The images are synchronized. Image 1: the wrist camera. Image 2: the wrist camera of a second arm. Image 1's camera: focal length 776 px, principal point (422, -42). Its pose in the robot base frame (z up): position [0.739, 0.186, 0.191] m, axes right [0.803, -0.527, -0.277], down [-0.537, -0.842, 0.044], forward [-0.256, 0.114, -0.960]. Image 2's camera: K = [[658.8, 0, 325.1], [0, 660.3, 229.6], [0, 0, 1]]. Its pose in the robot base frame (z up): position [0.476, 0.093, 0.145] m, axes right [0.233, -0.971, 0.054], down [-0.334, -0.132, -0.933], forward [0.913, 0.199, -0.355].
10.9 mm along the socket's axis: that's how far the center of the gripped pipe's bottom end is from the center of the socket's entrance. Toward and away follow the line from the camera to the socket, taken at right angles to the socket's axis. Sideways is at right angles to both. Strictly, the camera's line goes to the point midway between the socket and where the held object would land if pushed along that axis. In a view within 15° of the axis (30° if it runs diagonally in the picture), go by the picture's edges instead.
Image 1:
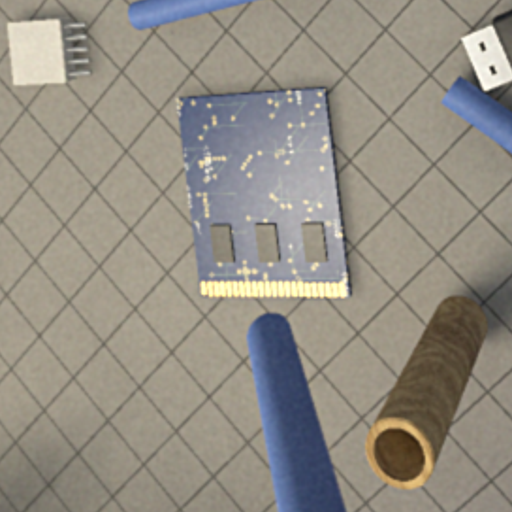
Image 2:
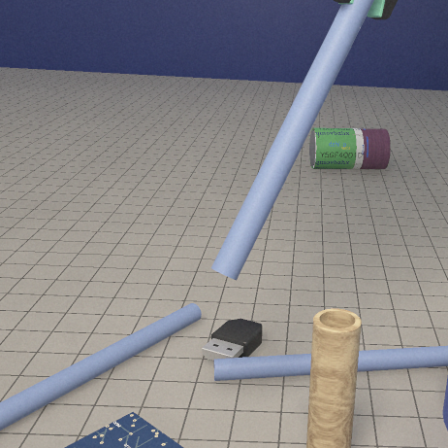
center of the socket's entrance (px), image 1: (399, 454)
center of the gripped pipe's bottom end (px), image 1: (269, 334)
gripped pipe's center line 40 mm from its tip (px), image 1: (302, 473)
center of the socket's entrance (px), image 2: (337, 319)
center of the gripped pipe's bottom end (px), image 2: (223, 274)
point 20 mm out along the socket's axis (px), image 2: (341, 256)
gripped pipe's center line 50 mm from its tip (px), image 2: (298, 123)
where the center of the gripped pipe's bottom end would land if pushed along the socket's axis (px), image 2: (223, 307)
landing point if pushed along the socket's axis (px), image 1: (294, 306)
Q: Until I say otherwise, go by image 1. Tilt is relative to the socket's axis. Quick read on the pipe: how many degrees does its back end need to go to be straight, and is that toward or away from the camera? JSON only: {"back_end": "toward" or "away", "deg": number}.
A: {"back_end": "away", "deg": 20.8}
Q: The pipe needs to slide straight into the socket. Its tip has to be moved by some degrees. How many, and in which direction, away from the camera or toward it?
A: 20.8 degrees, toward the camera.
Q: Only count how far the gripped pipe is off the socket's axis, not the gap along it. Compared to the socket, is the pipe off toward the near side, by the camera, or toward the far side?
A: Toward the near side, 10.5 mm.
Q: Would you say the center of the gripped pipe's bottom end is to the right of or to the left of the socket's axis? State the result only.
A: left
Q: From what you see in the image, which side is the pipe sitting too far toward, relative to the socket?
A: The left
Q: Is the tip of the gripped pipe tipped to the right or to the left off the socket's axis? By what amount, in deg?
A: left, 27.4°
